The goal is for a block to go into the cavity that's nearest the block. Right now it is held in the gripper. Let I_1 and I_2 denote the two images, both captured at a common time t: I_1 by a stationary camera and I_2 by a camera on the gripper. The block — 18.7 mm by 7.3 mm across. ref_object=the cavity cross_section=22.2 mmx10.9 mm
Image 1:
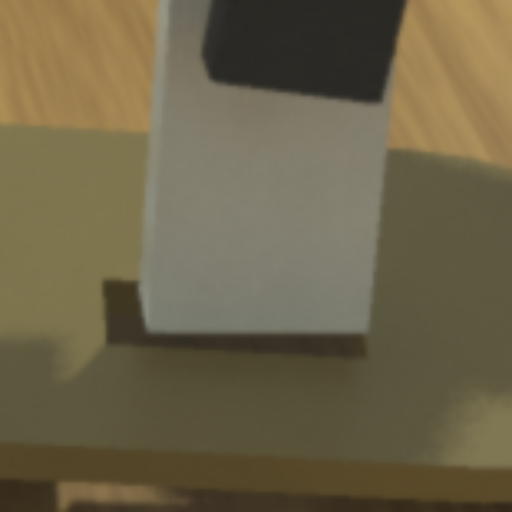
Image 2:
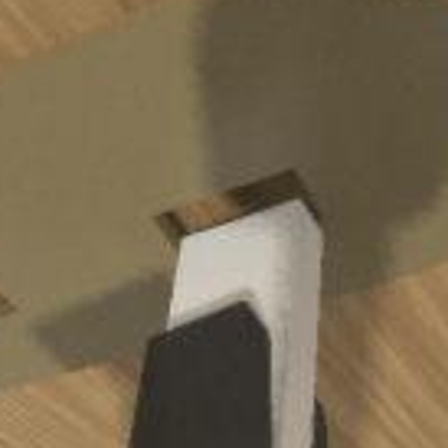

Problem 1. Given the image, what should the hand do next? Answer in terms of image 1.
Swing the block's tail end 2° right and 2° to the near side, pivoting on its tip. Roll it 3° clockwise, as seen from its tail end. Move the block 1.5 mm left and 2.0 mm to the far side. Then guide it straight in.
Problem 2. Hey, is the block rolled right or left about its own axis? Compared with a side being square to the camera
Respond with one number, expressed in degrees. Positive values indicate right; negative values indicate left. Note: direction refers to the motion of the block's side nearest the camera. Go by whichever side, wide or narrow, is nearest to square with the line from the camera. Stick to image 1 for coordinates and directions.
9
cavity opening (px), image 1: (233, 318)
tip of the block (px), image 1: (252, 314)
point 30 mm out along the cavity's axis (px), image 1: (273, 2)
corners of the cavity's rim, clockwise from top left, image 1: (101, 278), (355, 293), (368, 359), (106, 344)
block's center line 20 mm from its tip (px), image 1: (270, 100)
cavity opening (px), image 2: (237, 218)
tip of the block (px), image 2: (252, 235)
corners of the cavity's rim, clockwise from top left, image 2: (151, 216), (294, 167), (324, 221), (187, 264)
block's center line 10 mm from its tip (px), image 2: (246, 286)
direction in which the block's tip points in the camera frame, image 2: [0.09, -0.78, 0.62]
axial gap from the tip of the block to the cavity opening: 1.8 mm
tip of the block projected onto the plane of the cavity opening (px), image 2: (252, 226)
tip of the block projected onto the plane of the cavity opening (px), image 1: (250, 332)
